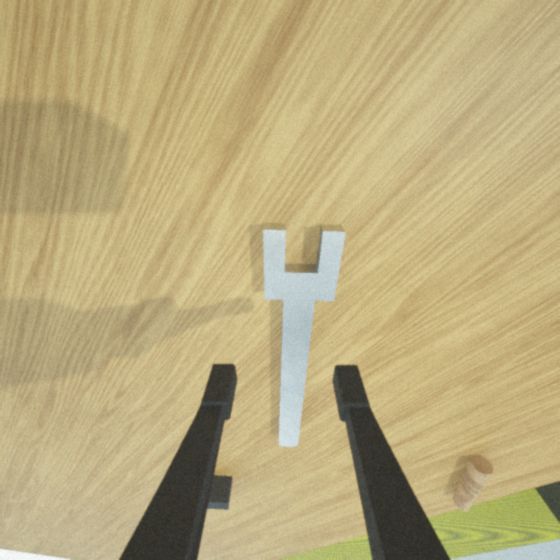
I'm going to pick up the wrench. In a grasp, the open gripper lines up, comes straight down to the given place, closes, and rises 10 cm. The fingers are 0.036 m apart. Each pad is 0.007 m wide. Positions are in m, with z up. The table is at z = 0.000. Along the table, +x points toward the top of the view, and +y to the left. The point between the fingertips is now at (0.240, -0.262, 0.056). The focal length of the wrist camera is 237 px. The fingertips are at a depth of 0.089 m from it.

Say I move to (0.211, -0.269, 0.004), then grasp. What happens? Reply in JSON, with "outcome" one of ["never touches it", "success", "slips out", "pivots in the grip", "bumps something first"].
{"outcome": "success"}

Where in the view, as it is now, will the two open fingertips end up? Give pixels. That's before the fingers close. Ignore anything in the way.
(266, 331) and (324, 331)

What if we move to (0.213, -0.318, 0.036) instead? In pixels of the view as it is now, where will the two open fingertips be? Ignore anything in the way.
(358, 373) and (430, 374)

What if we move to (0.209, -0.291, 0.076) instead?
(313, 474) and (412, 476)

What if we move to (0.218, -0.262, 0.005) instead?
(254, 323) and (314, 323)

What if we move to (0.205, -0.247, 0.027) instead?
(225, 367) and (289, 367)

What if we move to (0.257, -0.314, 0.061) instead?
(392, 353) and (508, 354)

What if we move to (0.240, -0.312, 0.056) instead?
(370, 374) and (468, 374)

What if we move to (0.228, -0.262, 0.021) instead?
(250, 330) and (318, 330)

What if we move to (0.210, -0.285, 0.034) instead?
(293, 373) and (363, 374)
